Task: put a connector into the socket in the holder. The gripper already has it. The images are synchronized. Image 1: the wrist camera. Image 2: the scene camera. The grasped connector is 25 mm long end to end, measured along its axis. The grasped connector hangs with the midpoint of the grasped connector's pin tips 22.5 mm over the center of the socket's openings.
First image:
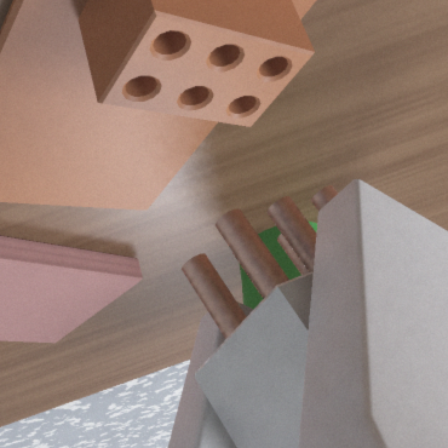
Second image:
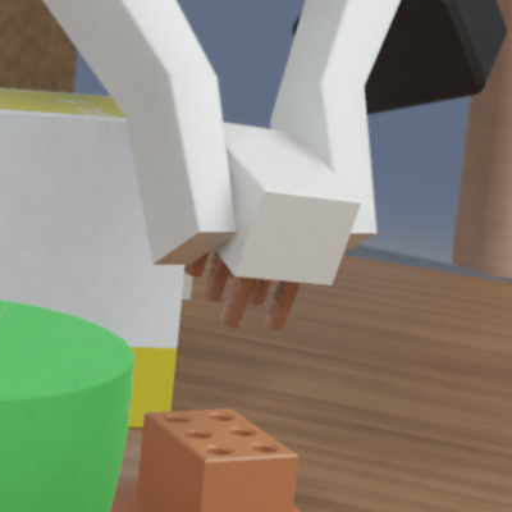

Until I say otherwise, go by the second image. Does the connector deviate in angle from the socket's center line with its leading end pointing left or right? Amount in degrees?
left, 11.9 deg

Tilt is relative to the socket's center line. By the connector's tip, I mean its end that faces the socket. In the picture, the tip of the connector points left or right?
left

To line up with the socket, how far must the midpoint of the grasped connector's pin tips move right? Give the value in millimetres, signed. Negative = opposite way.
0.1
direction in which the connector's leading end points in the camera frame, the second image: [-0.30, 0.89, 0.36]
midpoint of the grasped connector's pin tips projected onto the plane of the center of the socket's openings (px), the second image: (219, 432)
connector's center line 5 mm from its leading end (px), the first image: (284, 260)
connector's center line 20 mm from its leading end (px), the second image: (270, 187)

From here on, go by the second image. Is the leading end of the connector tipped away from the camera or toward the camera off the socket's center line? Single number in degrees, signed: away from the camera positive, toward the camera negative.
11.9

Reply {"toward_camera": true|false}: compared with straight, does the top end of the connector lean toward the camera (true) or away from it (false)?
{"toward_camera": true}
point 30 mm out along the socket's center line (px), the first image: (281, 284)
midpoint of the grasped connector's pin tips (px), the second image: (232, 298)
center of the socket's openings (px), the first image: (210, 79)
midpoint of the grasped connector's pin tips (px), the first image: (260, 226)
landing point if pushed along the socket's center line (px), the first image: (210, 80)
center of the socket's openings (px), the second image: (219, 432)
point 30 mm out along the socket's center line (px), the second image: (238, 252)
